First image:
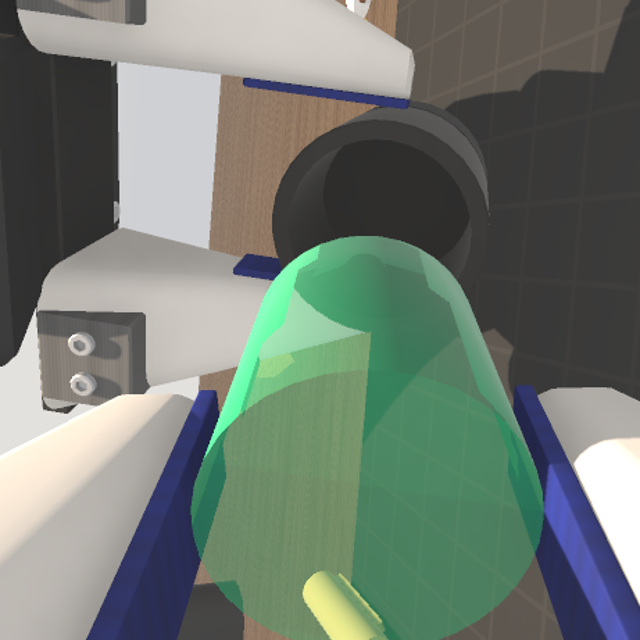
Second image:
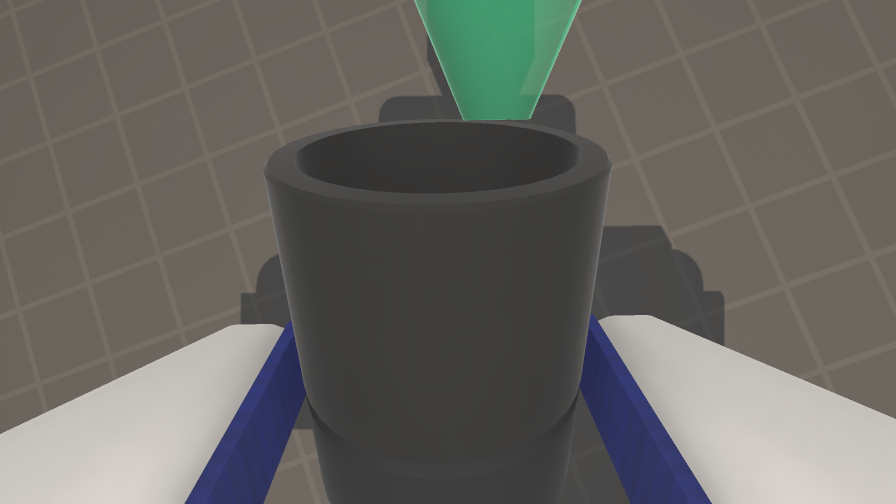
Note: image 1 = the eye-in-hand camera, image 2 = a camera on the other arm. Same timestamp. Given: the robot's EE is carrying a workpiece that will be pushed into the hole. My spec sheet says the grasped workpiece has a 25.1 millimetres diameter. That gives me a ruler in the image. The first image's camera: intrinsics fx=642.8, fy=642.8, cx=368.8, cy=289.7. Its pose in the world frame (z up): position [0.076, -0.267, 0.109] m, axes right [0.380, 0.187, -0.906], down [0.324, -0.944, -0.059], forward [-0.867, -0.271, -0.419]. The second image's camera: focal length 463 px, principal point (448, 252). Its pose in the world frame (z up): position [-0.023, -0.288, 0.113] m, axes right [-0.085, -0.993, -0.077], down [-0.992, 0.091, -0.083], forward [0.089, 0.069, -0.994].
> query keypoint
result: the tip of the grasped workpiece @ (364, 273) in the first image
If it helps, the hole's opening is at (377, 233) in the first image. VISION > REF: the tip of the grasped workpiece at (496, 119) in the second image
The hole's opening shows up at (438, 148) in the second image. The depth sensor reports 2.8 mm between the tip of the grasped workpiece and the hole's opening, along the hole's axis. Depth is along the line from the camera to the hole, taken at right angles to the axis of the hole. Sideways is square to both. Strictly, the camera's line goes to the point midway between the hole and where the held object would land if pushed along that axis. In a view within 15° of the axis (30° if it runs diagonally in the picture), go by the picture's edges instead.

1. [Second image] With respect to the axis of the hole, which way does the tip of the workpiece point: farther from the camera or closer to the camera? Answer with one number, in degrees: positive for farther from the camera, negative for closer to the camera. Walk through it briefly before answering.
If it were straight, the workpiece would be seen about 80° from end-on
It's seen about 90° from end-on
Its back end leans 90 - 80 = 10° farther from the camera, so its tip points closer to the camera
=> -10
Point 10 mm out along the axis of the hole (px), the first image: (366, 252)
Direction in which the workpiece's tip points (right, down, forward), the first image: [-0.01, -0.37, 0.93]
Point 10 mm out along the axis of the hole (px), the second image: (435, 36)
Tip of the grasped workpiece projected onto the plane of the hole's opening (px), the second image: (495, 149)
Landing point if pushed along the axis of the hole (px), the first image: (367, 267)
